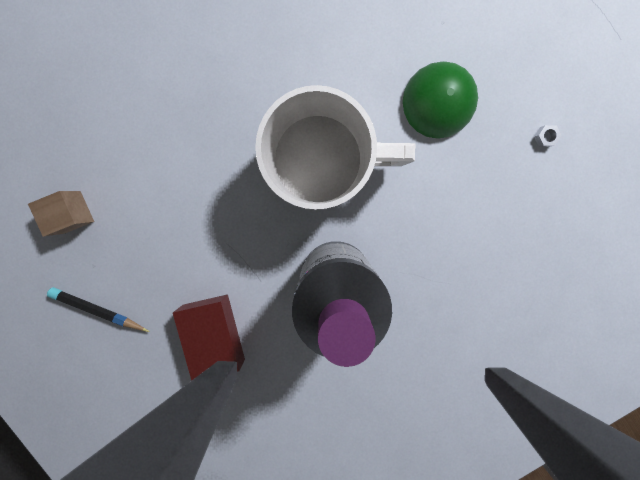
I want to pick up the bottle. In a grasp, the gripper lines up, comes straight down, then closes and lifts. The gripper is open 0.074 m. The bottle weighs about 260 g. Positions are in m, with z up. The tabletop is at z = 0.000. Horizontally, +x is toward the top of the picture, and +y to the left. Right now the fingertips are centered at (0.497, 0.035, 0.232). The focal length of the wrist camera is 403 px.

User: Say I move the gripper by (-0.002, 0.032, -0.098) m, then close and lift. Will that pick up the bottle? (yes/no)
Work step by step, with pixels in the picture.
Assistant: Open fingertips: (215, 294) and (352, 297)
Their height above the table: 0.134 m
Way in: a finger hits the bottle at (356, 313).
Answer: no

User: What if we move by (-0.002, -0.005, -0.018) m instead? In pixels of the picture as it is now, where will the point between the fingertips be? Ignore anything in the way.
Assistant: (370, 355)

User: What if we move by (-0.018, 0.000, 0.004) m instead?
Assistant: (361, 437)

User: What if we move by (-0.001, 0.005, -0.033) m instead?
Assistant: (339, 336)

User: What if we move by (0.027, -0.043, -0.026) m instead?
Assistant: (477, 266)
